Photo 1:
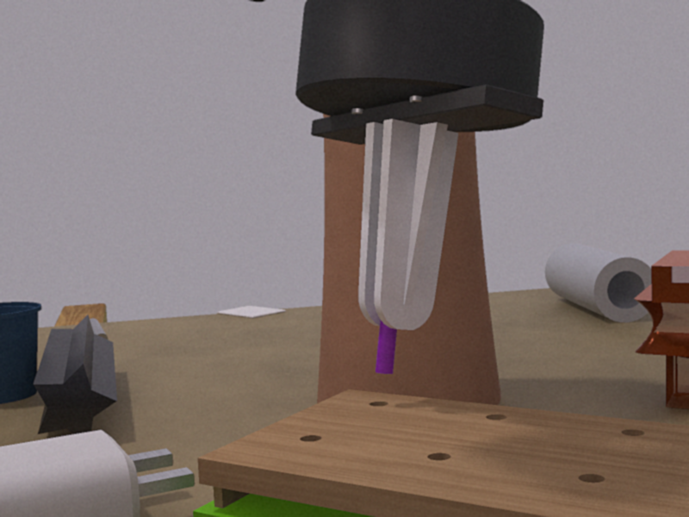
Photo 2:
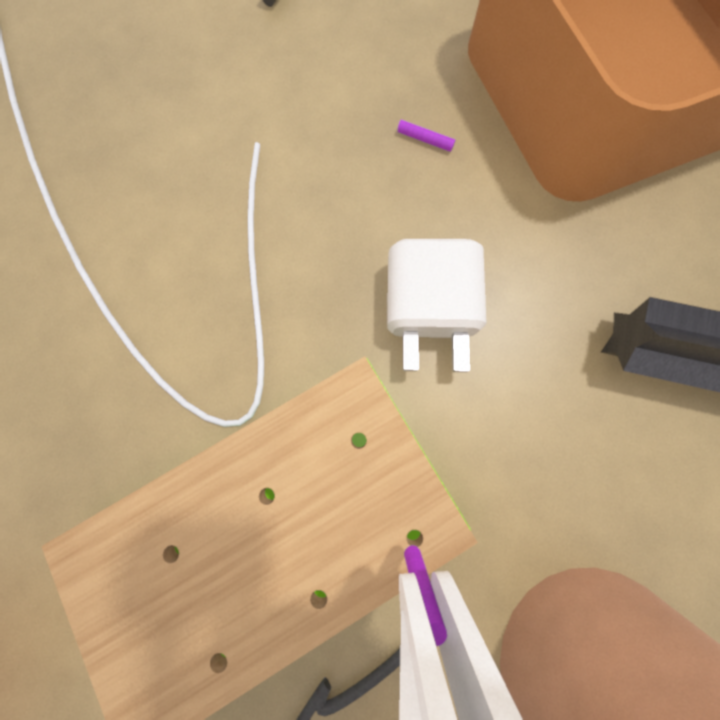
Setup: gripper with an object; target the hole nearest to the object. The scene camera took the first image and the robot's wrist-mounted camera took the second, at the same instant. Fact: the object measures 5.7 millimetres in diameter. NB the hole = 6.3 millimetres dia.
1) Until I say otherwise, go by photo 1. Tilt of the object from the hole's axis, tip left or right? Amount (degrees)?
left, 8 deg
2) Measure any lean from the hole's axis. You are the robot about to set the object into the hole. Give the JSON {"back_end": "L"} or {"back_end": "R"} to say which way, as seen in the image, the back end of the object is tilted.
{"back_end": "R"}
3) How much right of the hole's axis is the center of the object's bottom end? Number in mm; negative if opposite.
2
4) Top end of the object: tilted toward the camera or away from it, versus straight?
Away
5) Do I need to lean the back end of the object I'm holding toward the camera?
Yes.
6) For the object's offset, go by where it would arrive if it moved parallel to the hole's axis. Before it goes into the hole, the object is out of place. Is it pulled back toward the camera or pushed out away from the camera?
Pulled back
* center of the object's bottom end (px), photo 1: (384, 372)
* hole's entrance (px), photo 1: (378, 403)
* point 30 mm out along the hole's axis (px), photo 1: (375, 313)
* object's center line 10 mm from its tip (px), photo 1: (387, 342)
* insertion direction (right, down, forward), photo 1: [0.04, 0.99, 0.10]
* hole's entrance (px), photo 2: (414, 538)
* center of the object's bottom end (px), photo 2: (412, 553)
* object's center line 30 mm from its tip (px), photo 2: (434, 630)
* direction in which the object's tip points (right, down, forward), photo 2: [-0.02, -0.01, 1.00]
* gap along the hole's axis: 11 mm
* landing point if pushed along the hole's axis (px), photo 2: (408, 541)
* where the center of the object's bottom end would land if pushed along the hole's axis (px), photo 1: (385, 404)
